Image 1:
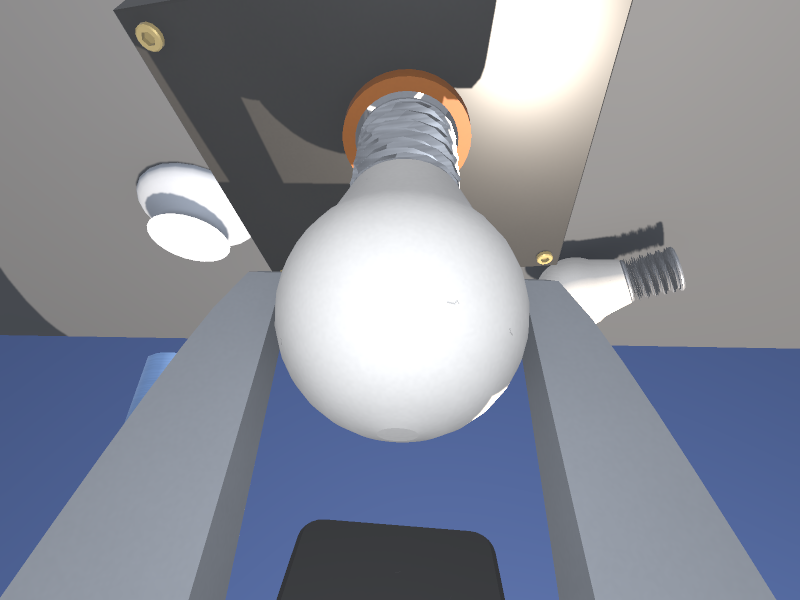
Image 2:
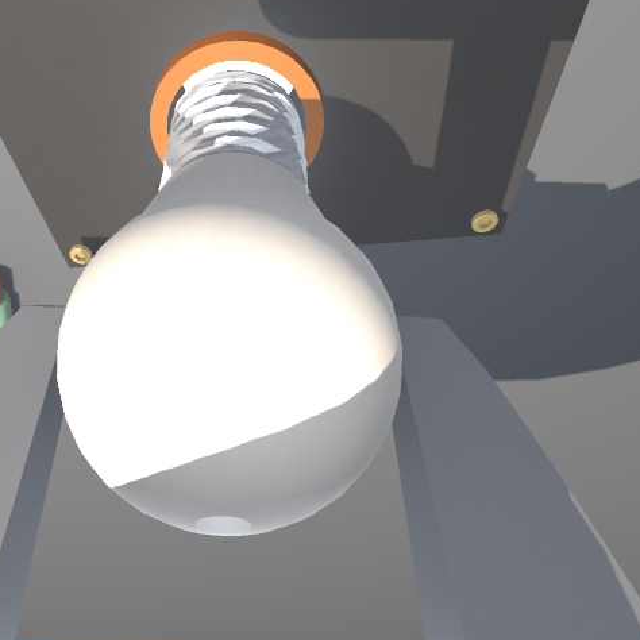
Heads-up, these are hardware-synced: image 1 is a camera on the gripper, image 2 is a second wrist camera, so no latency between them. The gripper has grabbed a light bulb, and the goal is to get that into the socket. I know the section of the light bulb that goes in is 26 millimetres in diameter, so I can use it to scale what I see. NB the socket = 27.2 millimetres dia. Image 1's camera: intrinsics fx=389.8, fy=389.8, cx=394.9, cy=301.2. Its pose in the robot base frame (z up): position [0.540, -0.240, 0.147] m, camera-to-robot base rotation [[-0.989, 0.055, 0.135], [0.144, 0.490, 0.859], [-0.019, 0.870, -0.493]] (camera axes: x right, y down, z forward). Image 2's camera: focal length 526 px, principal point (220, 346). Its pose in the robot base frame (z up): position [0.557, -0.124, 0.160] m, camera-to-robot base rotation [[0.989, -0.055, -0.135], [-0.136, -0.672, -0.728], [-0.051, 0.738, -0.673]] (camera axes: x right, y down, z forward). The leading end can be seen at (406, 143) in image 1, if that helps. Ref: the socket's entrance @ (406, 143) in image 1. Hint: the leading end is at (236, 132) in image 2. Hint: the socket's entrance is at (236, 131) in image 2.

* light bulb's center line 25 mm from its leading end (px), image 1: (404, 206)
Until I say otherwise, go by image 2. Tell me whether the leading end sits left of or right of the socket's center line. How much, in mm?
0 mm
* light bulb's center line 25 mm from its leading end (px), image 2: (233, 217)
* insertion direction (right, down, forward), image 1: [0.04, -0.81, 0.59]
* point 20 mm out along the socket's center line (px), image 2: (234, 197)
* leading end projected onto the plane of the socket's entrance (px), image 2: (236, 132)
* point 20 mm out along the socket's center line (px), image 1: (404, 192)
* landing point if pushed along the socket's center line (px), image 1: (406, 143)
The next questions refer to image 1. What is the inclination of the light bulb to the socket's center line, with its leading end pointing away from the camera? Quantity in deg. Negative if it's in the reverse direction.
-0.1
